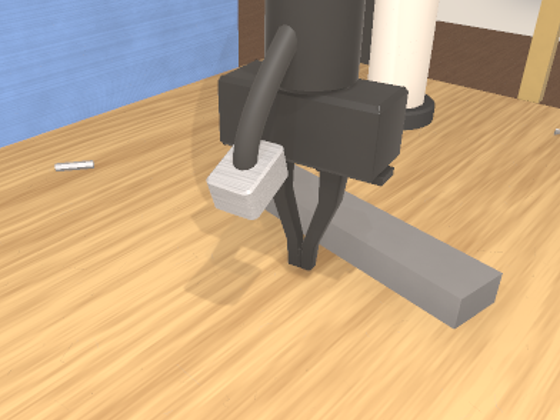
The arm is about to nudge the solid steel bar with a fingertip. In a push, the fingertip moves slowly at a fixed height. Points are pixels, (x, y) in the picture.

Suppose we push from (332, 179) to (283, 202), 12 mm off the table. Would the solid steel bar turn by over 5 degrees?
Yes
